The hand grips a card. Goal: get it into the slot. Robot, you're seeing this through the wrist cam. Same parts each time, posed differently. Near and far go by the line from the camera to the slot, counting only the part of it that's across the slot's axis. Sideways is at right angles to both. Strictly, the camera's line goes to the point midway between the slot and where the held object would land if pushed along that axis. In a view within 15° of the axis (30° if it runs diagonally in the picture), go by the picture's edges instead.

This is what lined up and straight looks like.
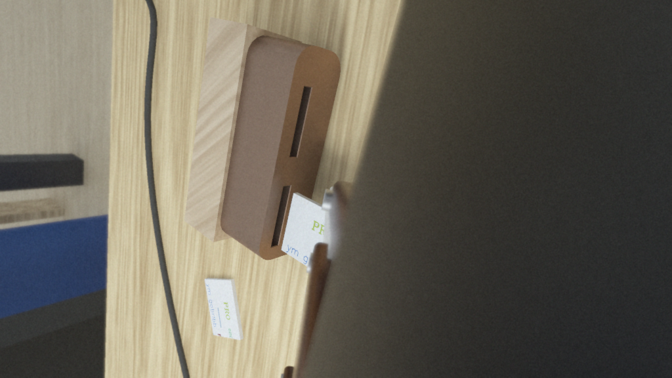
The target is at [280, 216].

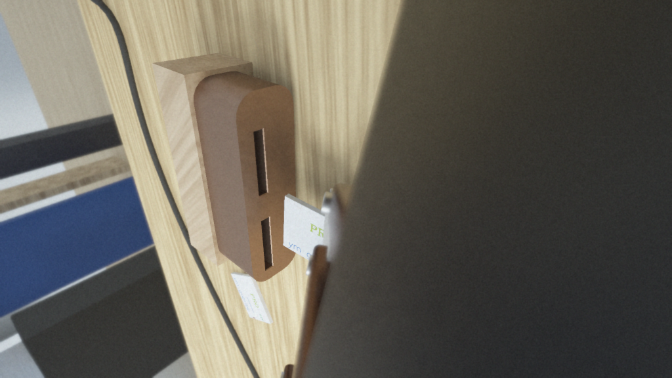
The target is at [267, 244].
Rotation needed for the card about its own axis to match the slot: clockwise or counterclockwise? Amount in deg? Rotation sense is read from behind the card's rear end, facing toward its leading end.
clockwise, 1°
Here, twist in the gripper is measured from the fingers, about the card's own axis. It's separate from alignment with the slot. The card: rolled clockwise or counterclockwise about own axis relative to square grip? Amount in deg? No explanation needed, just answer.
counterclockwise, 19°
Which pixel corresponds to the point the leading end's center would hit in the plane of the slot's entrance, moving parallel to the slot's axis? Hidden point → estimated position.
[268, 209]
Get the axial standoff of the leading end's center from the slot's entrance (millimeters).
9.9 mm

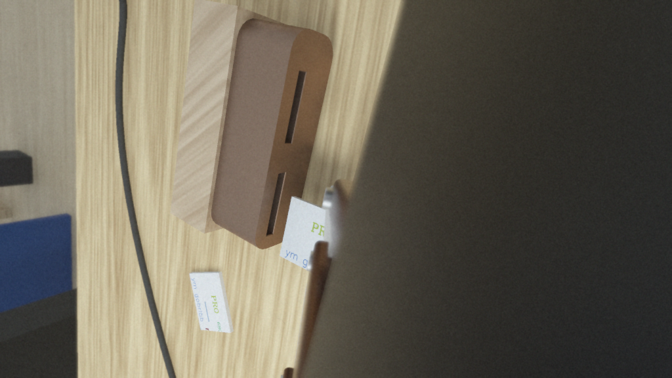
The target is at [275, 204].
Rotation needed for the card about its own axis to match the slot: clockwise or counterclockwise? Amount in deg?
counterclockwise, 5°
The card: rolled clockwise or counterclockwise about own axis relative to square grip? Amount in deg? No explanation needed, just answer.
clockwise, 5°
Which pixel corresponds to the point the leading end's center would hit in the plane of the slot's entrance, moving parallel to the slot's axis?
[274, 219]
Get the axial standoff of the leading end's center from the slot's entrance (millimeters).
6.5 mm

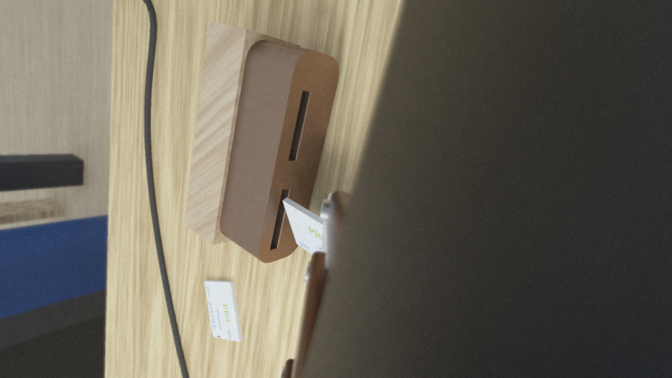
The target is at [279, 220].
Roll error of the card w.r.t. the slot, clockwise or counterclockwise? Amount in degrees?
counterclockwise, 32°
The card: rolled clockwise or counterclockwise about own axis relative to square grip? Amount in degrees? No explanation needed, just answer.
counterclockwise, 32°
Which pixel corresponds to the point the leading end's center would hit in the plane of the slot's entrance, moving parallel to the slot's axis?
[283, 216]
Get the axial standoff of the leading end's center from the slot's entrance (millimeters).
4.6 mm

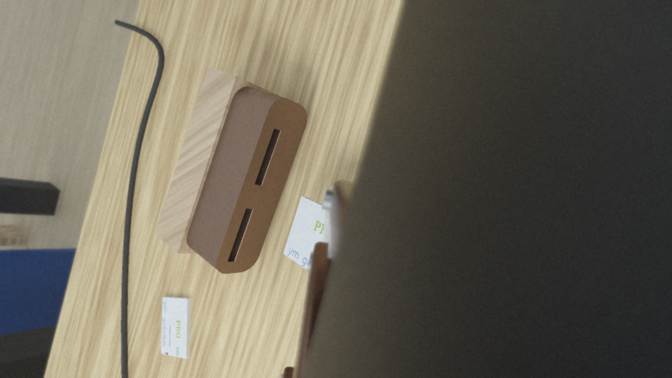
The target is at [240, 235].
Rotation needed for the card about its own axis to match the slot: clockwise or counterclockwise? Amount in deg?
0°
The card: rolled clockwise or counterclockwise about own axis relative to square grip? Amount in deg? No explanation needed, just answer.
clockwise, 11°
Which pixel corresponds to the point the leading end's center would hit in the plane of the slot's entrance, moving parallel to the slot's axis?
[248, 197]
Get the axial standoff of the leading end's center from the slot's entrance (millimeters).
29.0 mm

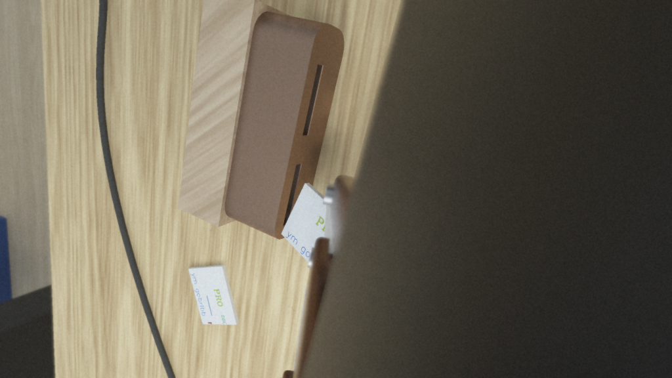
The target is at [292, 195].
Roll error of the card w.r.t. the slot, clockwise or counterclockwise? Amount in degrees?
0°
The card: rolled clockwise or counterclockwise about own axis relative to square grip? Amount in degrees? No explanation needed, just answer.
clockwise, 2°
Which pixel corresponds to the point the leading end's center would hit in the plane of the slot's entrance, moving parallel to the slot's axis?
[284, 204]
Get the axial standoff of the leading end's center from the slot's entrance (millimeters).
4.5 mm

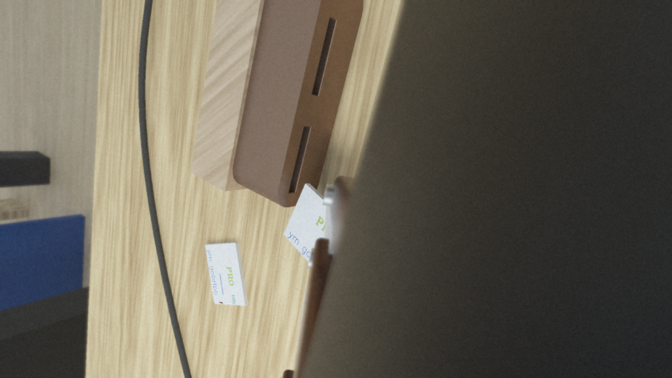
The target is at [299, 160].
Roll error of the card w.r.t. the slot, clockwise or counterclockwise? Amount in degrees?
counterclockwise, 2°
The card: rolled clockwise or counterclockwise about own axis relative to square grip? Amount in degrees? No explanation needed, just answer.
clockwise, 1°
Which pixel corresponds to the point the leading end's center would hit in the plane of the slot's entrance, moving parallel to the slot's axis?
[290, 206]
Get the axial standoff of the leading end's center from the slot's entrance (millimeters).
2.8 mm
